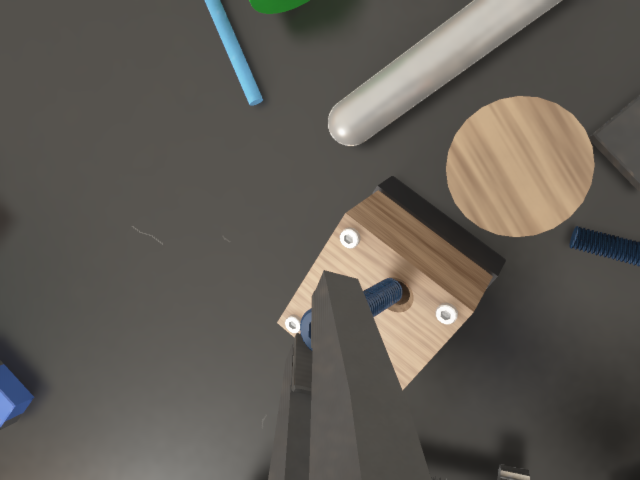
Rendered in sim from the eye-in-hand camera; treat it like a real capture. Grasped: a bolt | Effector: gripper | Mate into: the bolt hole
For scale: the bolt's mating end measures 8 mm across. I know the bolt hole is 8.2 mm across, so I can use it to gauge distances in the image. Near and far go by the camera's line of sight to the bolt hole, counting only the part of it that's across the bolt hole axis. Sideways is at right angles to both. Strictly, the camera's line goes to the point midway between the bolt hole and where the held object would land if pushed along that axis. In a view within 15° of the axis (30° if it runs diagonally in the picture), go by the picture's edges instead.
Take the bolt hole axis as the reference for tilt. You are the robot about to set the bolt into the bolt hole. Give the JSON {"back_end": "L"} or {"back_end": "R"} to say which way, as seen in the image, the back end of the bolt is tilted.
{"back_end": "L"}

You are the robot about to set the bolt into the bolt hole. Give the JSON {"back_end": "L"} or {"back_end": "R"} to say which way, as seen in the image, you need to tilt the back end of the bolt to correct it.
{"back_end": "R"}

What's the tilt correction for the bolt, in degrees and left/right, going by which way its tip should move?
8° left

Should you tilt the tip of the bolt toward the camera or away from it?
toward

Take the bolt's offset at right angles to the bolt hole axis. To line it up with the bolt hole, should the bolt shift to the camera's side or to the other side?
the other side

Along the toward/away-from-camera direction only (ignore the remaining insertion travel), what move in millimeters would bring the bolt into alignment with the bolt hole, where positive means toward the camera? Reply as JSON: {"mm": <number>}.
{"mm": -2}

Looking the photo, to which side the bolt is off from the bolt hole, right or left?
Left
